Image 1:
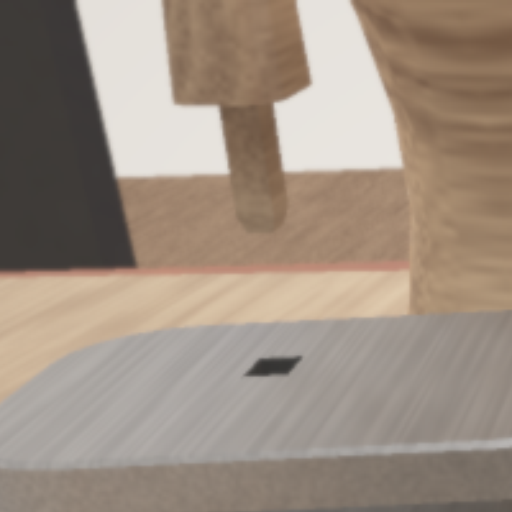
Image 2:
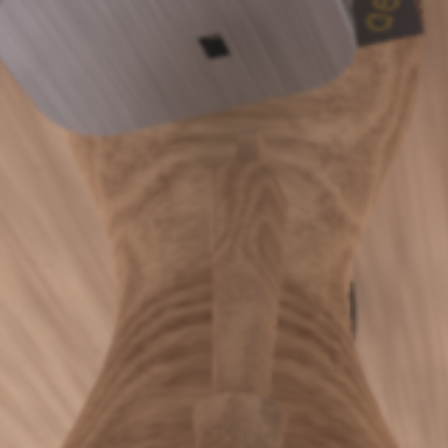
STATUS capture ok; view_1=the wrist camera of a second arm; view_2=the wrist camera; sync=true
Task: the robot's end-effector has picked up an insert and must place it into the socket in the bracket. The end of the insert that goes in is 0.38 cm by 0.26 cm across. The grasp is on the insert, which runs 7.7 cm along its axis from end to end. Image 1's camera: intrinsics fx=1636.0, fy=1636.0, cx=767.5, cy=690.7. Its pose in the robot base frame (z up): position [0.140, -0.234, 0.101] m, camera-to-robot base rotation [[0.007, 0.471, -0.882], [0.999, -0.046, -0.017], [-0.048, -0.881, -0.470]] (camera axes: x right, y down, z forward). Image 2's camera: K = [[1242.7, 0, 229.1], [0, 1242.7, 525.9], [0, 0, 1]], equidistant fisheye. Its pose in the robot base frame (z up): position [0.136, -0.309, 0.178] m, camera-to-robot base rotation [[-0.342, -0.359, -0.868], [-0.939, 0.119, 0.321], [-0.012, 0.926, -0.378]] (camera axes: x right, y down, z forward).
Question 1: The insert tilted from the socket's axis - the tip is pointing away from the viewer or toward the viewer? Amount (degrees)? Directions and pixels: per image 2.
toward, 1°
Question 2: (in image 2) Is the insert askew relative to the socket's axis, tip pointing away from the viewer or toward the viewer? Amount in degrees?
toward, 1°
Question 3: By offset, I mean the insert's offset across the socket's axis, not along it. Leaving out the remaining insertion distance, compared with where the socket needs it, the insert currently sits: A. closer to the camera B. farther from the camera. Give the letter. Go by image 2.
B
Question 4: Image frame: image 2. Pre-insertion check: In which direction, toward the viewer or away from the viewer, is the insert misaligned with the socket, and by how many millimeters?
Away from the viewer, 8.4 mm
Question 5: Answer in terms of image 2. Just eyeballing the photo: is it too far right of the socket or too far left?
It's too far right.
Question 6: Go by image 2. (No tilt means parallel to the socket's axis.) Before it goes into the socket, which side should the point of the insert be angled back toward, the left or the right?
It should be angled back toward the left.
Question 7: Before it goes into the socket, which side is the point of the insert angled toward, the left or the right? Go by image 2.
It's angled toward the right.
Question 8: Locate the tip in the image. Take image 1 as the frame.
(265, 229)
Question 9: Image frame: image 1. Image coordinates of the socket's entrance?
(273, 366)
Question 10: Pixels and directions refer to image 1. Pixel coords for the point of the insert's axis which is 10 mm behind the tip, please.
(242, 77)
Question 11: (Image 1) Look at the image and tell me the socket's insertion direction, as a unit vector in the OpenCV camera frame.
[0.05, 0.88, 0.47]
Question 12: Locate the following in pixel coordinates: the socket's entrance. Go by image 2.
(214, 46)
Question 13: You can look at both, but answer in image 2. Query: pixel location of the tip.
(253, 134)
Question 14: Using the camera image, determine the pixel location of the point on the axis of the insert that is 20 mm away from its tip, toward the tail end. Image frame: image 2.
(247, 267)
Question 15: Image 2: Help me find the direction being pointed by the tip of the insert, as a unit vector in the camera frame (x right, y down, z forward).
[0.05, -0.93, 0.37]
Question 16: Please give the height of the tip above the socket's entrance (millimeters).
7.1 mm
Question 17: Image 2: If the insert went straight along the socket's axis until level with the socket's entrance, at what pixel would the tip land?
(253, 92)
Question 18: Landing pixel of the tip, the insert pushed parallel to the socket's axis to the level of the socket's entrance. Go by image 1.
(284, 328)
